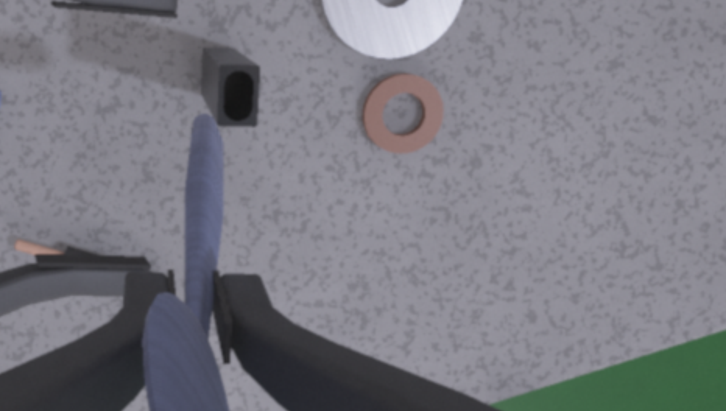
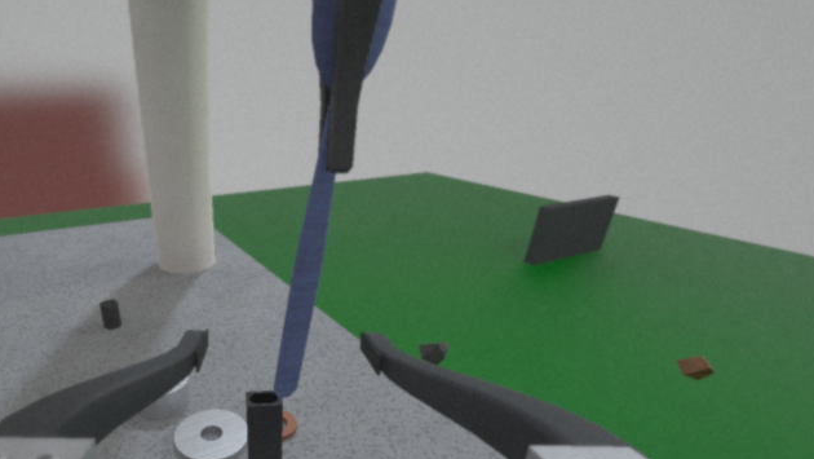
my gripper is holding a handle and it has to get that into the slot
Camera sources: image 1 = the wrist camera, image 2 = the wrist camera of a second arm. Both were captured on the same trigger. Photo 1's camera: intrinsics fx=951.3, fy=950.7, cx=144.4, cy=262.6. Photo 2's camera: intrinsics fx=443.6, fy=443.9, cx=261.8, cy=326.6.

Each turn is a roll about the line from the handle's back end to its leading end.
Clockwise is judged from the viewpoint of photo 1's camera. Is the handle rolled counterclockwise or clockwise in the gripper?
counterclockwise
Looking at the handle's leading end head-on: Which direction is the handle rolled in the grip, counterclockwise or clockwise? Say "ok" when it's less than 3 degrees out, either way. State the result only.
clockwise
